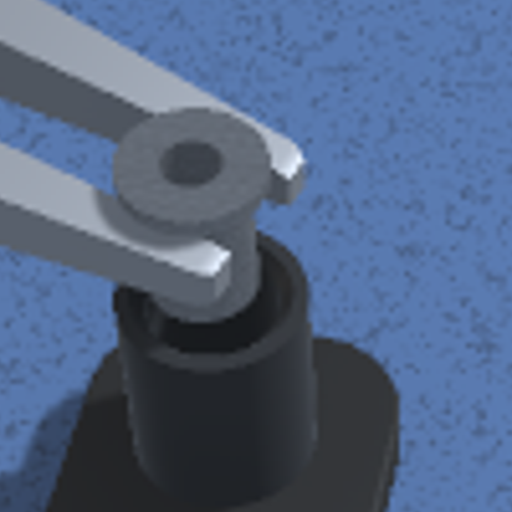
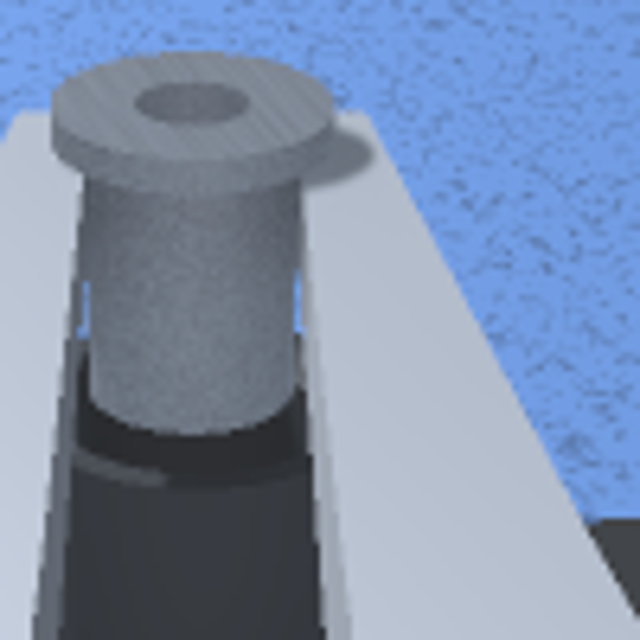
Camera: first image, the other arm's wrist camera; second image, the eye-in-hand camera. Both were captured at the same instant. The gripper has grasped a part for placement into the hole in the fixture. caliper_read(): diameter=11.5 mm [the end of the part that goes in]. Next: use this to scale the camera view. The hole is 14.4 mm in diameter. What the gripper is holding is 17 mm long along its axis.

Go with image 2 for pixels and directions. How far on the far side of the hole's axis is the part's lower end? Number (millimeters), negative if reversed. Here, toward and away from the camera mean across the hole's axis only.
-1.0

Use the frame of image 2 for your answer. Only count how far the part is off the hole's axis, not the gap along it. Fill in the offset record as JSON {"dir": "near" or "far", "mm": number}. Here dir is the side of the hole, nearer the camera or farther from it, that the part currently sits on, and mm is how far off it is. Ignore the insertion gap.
{"dir": "near", "mm": 1.0}

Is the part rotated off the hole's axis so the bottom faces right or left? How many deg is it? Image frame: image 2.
0°

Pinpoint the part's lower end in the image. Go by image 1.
[203, 280]

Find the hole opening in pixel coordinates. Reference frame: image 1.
[211, 295]

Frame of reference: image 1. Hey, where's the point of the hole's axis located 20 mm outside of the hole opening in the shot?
[197, 157]

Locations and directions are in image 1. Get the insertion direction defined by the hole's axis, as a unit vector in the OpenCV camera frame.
[0.00, 0.59, 0.81]

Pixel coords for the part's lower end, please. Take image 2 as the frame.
[191, 384]

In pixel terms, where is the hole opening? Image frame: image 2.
[197, 399]

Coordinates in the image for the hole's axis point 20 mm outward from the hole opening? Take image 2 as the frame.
[198, 68]

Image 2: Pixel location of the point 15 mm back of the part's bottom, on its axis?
[192, 135]

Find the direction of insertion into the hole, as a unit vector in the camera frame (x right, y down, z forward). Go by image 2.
[0.00, 0.95, 0.31]

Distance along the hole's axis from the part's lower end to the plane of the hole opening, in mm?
1.4 mm

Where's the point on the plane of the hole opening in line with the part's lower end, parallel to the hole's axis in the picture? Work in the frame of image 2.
[190, 407]

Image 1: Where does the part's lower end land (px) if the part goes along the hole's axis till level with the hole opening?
[204, 289]
